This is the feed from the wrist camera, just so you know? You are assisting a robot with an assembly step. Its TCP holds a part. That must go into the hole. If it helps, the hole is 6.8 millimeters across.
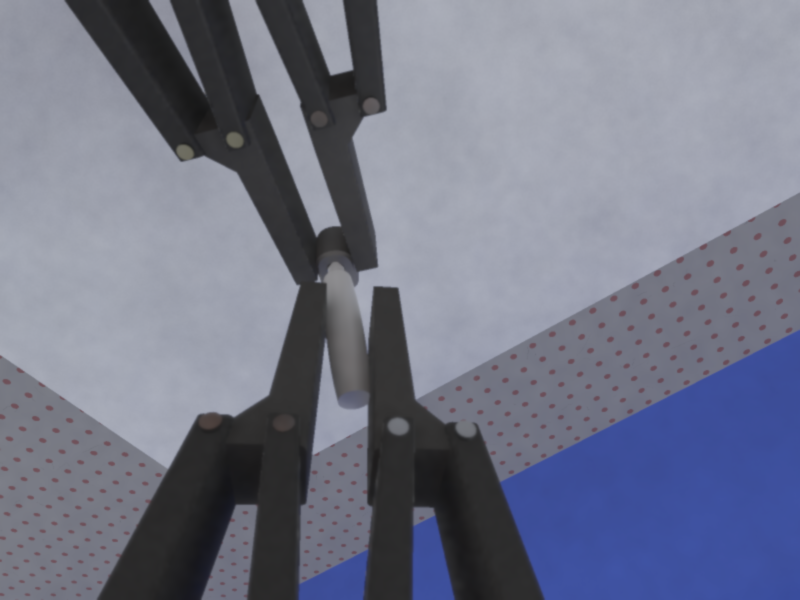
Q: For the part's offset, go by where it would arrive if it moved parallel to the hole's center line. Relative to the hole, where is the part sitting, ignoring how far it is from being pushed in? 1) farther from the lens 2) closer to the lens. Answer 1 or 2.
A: 2
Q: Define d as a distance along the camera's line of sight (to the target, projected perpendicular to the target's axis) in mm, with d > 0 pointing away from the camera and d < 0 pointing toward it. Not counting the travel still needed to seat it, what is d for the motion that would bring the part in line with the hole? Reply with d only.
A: 3
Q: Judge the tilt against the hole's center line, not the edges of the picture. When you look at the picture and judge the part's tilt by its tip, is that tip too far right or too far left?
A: The tip is too far left.
